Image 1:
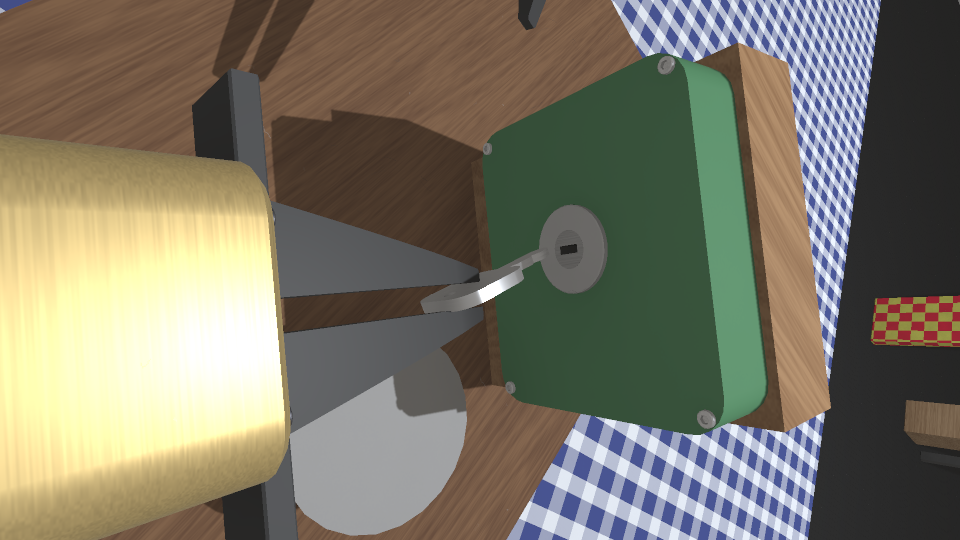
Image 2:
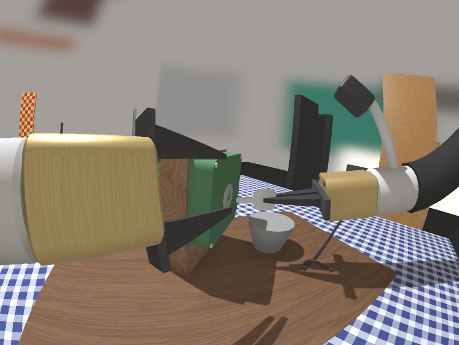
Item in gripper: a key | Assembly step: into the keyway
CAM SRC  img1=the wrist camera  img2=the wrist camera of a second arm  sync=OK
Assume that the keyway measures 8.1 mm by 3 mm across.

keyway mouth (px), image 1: (568, 249)
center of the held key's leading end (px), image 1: (545, 251)
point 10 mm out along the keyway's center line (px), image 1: (547, 250)
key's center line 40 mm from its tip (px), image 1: (461, 295)
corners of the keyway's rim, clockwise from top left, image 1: (560, 246), (576, 243), (577, 252), (560, 254)
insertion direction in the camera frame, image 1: [0.81, -0.05, 0.59]
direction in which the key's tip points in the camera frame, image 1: [0.70, -0.34, 0.63]
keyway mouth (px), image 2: (229, 196)
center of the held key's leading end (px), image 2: (235, 199)
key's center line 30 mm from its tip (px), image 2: (260, 199)
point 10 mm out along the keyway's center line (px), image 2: (236, 198)
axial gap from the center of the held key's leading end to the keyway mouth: 8.8 mm
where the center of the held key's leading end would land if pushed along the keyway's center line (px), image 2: (228, 198)
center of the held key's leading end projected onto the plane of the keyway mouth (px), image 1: (564, 250)

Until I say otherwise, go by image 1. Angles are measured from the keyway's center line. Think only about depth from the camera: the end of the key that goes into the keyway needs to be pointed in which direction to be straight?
Toward the camera

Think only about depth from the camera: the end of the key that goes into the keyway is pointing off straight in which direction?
Away from the camera

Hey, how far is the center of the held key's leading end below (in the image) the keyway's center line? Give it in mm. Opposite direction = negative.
+0.2

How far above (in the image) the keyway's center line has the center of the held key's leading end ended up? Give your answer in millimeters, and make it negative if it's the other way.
-0.2

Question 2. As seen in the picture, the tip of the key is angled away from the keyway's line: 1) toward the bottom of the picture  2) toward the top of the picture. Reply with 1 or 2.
2

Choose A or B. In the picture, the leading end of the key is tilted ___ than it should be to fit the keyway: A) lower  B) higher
B

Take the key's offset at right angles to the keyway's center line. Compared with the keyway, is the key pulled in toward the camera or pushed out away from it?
Pushed out

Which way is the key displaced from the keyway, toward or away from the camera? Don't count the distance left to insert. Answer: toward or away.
away

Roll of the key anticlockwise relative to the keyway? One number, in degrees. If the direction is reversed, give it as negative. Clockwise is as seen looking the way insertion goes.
+1
